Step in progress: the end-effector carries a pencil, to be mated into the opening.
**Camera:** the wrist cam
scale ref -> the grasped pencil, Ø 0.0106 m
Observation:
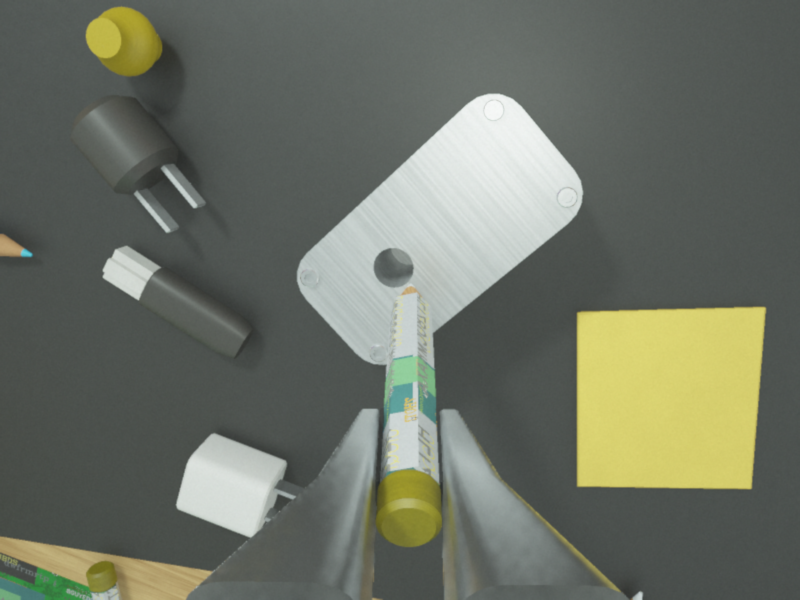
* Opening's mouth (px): (393, 267)
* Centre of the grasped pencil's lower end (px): (410, 285)
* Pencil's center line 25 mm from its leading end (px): (410, 332)
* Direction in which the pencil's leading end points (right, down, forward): [0.01, -0.48, 0.88]
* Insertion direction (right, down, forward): [0.15, -0.28, 0.95]
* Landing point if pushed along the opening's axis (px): (412, 282)
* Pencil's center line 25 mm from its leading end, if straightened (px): (396, 311)
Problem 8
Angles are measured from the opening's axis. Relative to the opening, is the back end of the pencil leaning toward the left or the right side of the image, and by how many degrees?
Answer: Toward the right side, 8 degrees
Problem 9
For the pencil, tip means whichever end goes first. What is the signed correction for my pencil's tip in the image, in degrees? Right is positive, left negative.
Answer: 8°
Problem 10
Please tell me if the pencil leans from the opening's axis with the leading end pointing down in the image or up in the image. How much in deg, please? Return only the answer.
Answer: 12° up
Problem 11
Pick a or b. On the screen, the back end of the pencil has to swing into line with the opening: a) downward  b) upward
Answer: b
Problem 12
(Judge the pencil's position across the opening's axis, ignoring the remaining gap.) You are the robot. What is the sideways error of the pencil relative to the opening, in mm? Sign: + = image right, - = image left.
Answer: +5.2 mm
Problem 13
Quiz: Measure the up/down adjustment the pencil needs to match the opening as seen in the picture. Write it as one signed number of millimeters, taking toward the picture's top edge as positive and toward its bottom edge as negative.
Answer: +3.9 mm
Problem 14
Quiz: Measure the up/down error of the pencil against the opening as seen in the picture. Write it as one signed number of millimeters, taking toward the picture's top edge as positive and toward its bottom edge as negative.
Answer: -3.9 mm
